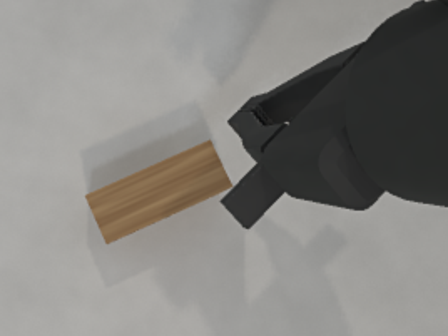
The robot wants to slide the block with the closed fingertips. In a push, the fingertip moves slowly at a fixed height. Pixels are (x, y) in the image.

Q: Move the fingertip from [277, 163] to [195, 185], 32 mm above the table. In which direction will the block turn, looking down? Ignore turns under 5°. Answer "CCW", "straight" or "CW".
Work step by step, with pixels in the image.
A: In the image, it goes mostly left.
The center of mass is at [156, 194].
The push's line passes through the center of mass.
Pushing left, through the center of mass, slides it with almost no turn.
Answer: straight
